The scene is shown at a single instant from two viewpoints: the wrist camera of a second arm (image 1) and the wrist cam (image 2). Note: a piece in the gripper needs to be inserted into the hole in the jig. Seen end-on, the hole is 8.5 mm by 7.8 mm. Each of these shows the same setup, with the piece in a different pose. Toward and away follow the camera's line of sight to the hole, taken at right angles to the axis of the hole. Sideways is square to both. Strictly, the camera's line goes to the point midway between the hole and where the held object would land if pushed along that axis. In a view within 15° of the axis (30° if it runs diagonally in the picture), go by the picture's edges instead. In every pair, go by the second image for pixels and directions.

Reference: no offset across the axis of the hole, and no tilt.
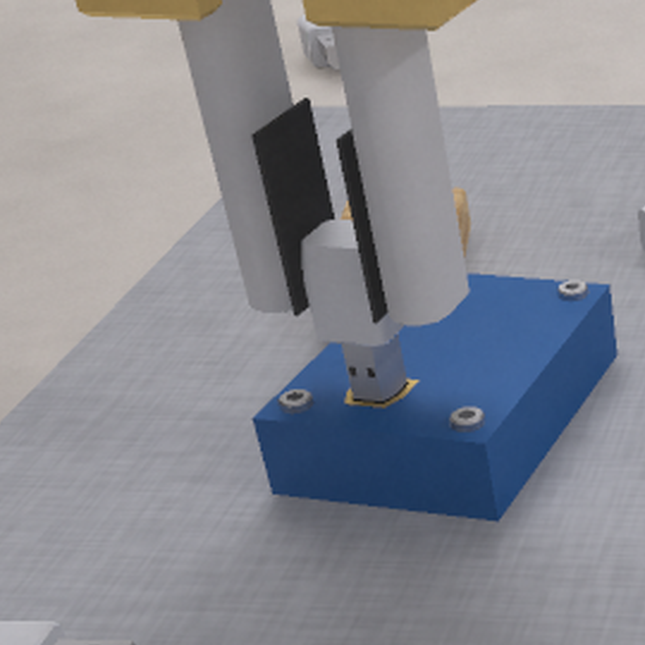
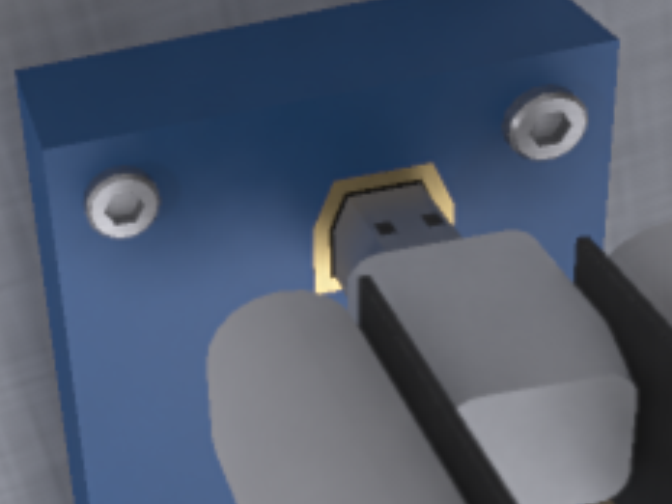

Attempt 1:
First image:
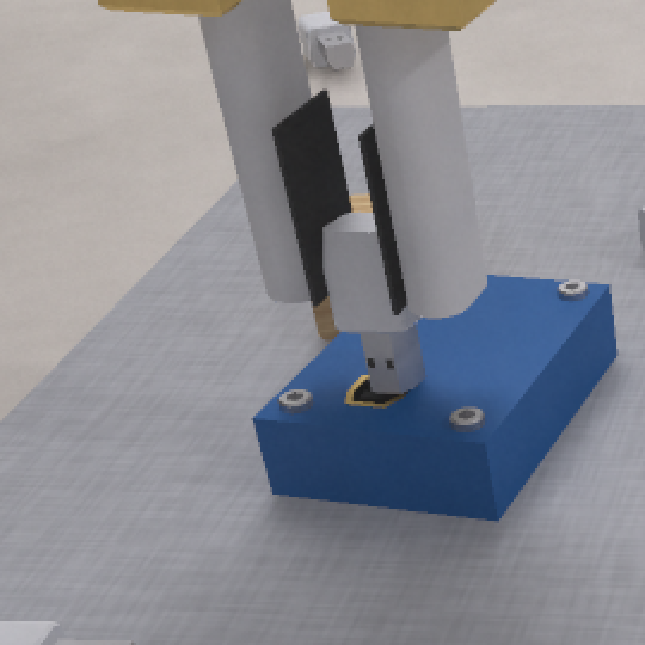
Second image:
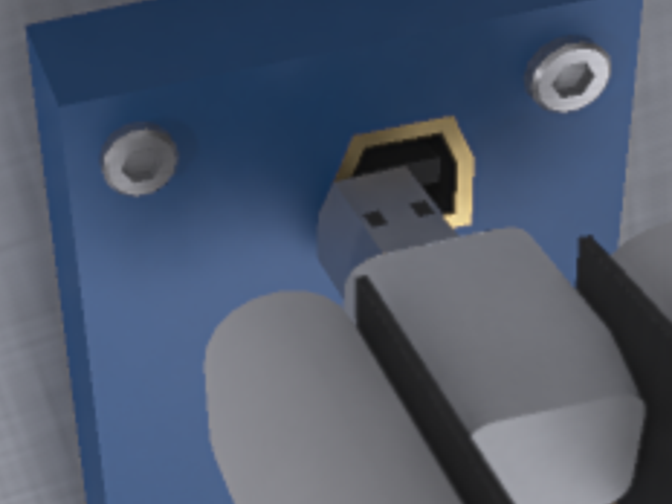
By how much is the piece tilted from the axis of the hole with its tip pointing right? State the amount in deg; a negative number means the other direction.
0
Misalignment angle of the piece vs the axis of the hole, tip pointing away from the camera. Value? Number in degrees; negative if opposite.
-6
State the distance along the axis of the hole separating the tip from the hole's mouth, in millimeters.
0.7 mm

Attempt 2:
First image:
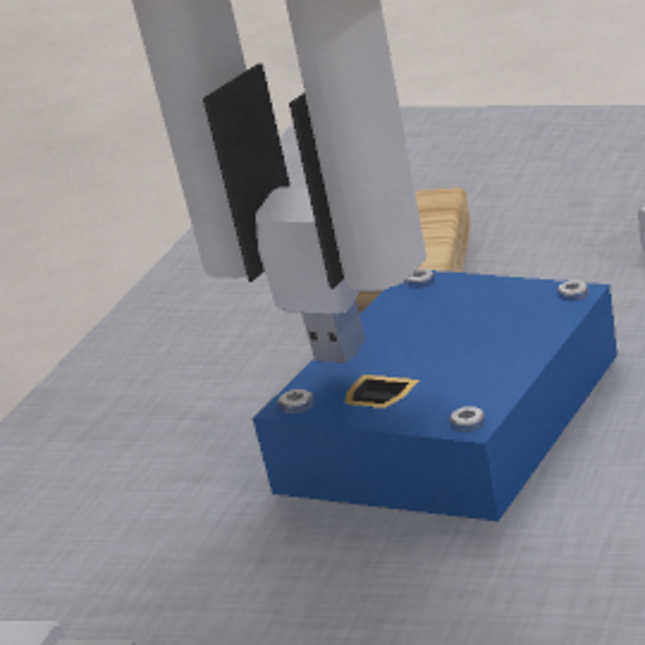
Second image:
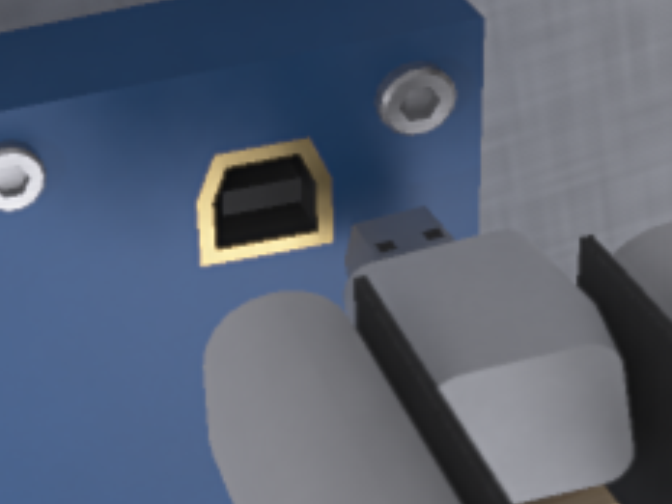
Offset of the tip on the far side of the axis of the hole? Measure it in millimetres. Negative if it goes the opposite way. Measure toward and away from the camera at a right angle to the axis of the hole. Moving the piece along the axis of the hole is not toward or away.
7.5
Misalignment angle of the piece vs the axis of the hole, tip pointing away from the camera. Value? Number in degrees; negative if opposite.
8
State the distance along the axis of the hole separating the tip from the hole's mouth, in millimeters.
5.1 mm

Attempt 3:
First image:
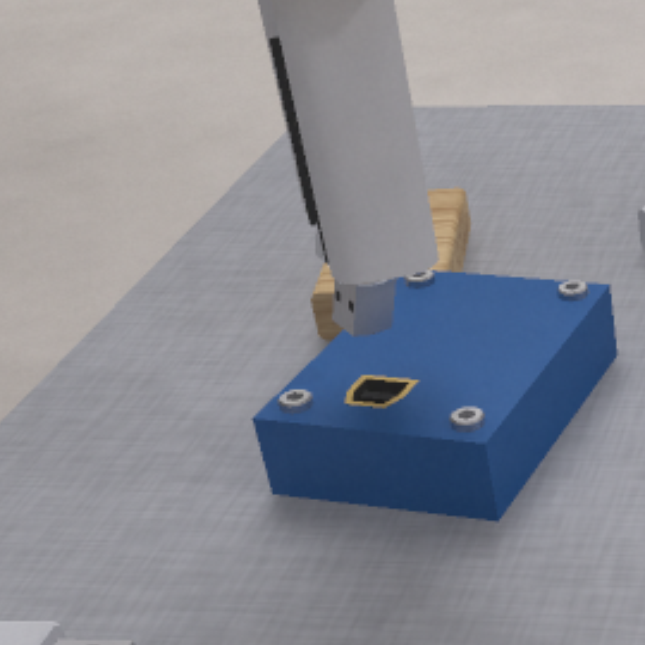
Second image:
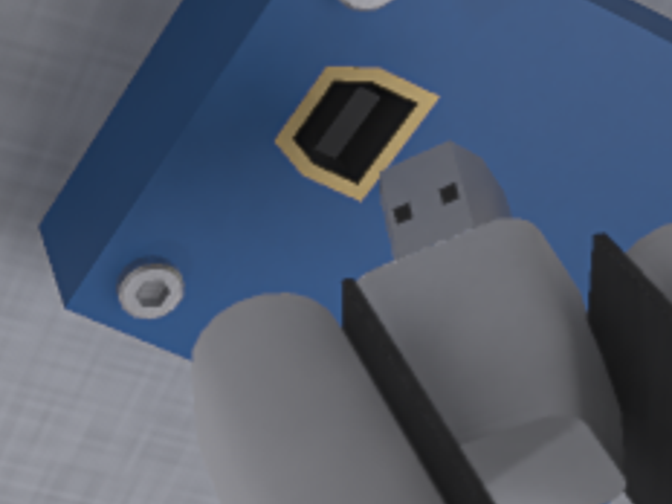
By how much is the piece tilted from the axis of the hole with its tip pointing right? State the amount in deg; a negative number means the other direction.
15
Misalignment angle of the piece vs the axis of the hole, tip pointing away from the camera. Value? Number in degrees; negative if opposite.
-6
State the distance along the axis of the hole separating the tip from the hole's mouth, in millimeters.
12.2 mm
